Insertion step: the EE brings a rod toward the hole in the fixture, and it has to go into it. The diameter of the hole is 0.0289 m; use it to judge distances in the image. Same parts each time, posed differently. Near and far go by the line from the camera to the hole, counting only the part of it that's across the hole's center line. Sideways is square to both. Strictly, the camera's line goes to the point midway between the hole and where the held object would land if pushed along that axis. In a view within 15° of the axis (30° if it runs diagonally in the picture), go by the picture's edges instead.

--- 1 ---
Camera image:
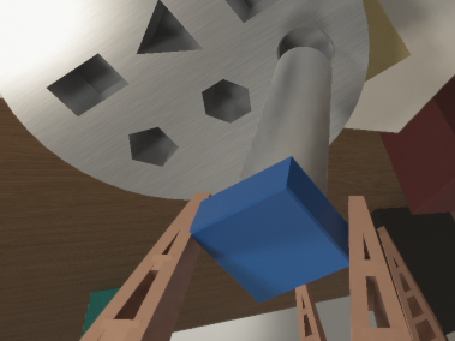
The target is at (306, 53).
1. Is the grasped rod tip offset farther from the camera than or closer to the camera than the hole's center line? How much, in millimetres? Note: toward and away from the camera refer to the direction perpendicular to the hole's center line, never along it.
closer, 2 mm
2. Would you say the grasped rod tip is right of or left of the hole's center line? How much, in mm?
left, 1 mm
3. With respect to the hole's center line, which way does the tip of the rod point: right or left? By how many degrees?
right, 5 deg
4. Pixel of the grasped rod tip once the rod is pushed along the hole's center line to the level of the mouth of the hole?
(304, 49)

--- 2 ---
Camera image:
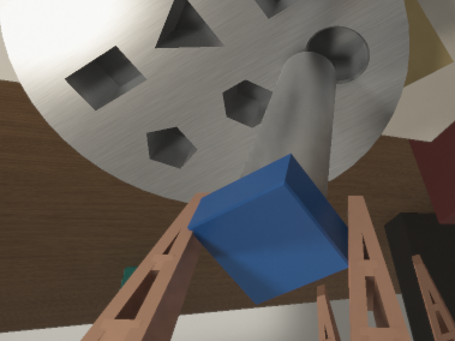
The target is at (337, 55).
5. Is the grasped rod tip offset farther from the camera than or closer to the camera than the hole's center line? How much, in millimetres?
farther, 11 mm
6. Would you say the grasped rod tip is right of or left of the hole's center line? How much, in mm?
left, 12 mm
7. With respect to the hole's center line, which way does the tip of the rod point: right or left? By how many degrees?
right, 2 deg
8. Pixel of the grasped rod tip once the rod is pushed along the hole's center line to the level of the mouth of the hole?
(309, 72)

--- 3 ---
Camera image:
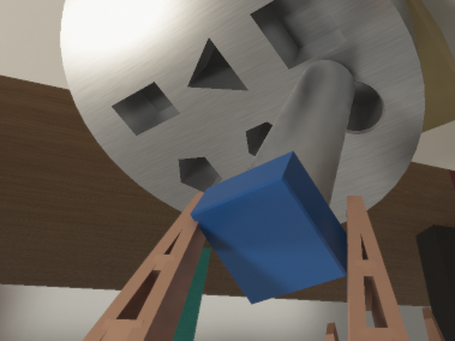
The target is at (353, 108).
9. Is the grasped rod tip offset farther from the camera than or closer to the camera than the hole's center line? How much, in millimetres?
closer, 12 mm
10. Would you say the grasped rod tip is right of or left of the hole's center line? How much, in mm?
left, 14 mm
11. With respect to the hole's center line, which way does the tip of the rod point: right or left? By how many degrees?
right, 3 deg
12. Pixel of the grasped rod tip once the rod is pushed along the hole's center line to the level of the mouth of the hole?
(328, 81)

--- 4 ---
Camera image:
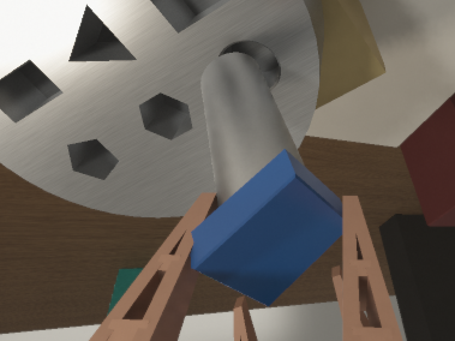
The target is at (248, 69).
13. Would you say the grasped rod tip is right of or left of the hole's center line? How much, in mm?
left, 5 mm
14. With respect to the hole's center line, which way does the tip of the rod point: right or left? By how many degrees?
left, 23 deg
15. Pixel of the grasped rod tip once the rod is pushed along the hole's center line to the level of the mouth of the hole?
(236, 69)

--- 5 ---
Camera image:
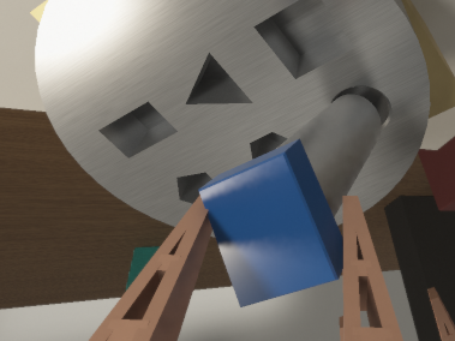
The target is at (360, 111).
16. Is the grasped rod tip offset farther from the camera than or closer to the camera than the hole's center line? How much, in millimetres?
closer, 2 mm
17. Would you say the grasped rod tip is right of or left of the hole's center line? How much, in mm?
left, 4 mm
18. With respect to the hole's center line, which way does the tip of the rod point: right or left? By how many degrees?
right, 17 deg
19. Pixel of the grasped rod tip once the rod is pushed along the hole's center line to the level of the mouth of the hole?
(352, 108)

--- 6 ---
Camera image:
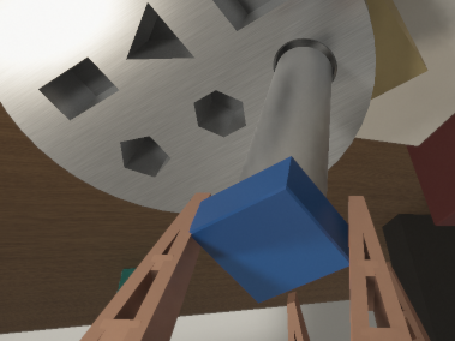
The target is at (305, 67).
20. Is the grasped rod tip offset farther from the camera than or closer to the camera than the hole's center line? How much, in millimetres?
0 mm
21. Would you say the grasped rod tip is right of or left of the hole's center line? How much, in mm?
0 mm
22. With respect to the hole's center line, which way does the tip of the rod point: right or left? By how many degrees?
0 deg
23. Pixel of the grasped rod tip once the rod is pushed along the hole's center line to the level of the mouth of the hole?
(305, 67)

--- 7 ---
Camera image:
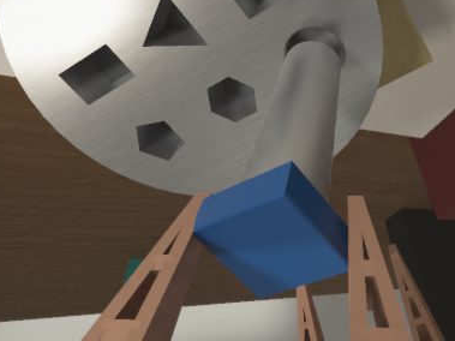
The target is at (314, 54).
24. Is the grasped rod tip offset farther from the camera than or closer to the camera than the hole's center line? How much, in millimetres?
closer, 1 mm
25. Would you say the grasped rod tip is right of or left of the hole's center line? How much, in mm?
0 mm
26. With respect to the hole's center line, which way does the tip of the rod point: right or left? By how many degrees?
right, 2 deg
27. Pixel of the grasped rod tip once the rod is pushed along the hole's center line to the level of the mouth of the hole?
(314, 53)

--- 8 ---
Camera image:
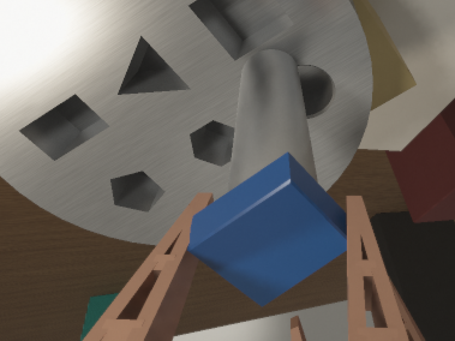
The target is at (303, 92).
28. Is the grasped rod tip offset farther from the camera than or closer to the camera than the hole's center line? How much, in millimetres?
closer, 10 mm
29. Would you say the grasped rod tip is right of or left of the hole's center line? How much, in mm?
left, 17 mm
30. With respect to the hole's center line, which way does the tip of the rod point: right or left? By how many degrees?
left, 7 deg
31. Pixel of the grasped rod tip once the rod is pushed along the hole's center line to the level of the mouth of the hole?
(270, 72)
